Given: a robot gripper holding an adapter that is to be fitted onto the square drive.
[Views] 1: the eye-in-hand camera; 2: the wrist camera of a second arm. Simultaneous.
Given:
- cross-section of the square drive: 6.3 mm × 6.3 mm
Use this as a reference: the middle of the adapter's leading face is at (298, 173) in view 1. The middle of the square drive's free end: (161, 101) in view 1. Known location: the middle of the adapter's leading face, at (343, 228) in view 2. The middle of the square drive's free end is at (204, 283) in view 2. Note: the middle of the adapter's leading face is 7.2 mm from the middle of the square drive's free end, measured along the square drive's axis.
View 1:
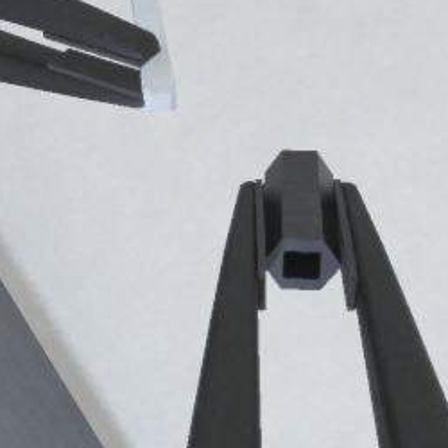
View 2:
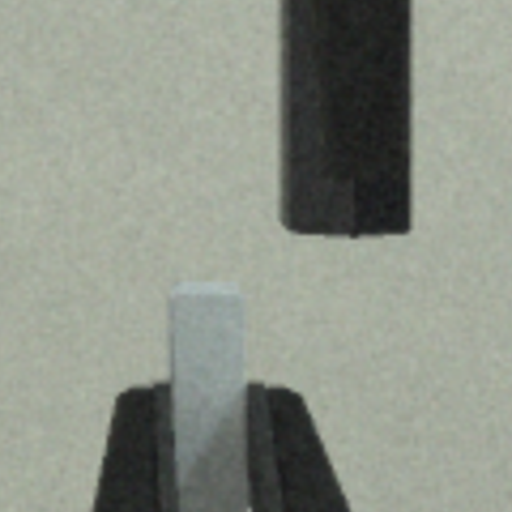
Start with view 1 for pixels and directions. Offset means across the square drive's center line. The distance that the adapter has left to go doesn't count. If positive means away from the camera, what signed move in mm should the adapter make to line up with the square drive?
-21.6 mm
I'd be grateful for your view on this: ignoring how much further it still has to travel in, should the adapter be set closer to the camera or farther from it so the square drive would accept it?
closer
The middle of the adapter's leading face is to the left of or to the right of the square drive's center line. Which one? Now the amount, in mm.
Right, 22.8 mm
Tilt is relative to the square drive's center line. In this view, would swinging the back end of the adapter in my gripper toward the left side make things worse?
Yes
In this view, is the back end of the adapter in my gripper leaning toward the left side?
Yes
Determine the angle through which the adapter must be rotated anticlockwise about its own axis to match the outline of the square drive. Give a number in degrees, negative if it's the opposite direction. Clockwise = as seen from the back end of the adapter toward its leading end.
-0.3
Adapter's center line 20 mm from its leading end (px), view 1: (301, 245)
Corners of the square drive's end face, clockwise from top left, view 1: (147, 92), (173, 89), (174, 111), (148, 114)
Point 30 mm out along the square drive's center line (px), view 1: (178, 204)
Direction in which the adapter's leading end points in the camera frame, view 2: [-0.01, 1.00, -0.03]
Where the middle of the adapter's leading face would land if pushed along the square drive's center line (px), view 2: (346, 301)
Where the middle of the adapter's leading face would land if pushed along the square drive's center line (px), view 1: (290, 151)
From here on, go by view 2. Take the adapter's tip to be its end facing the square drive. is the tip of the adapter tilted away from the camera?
yes
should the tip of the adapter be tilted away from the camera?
no
